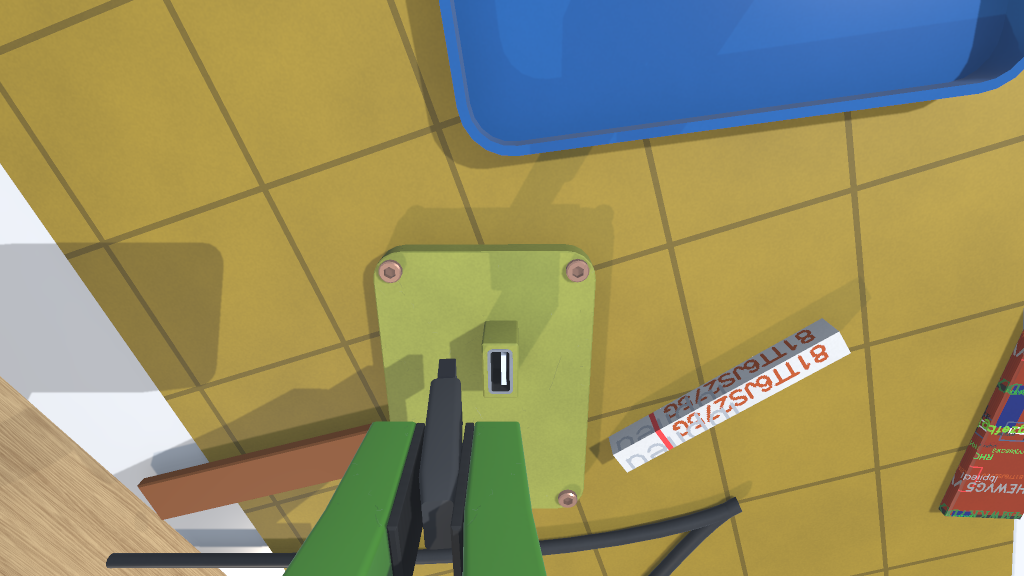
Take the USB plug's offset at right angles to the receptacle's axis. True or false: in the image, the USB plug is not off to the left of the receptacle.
False
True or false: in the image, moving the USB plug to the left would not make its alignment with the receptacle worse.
False
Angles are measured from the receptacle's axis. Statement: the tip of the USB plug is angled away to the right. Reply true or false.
false
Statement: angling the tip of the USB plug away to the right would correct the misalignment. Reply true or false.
true
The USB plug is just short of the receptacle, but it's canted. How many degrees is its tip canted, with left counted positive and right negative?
+5°
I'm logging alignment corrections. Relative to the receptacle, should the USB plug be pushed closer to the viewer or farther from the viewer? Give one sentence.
It should be pushed closer to the viewer.
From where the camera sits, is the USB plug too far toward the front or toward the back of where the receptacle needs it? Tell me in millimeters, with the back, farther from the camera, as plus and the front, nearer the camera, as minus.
+3 mm
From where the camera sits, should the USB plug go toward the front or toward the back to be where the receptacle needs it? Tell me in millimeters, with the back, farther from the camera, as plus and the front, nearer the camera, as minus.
-3 mm
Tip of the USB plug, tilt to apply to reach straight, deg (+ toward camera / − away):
3°
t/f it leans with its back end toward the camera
true
